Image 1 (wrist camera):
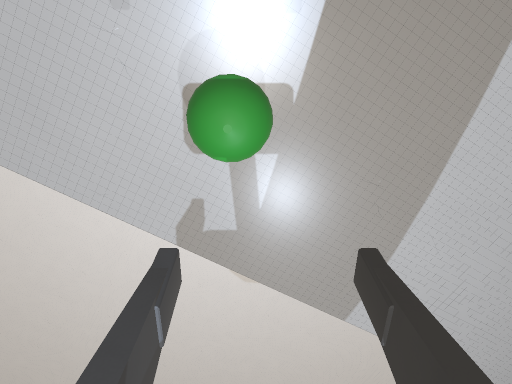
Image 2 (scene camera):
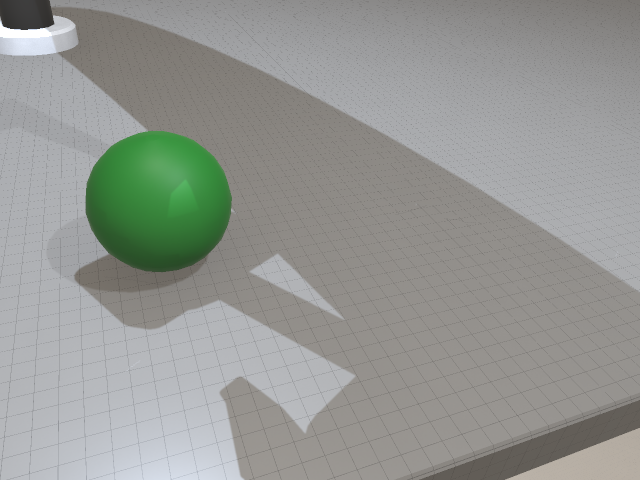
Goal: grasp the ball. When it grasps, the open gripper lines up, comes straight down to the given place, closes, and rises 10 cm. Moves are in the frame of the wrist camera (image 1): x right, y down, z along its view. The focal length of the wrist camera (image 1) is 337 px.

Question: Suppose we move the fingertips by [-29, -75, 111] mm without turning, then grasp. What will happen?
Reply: It's held firmly, and lifts cleanly.

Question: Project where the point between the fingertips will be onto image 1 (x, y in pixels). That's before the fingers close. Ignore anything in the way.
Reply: [226, 139]

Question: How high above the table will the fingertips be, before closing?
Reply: 41 mm

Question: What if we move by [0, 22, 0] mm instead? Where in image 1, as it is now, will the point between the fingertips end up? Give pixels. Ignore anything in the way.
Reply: [268, 313]

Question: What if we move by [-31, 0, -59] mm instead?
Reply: [167, 309]
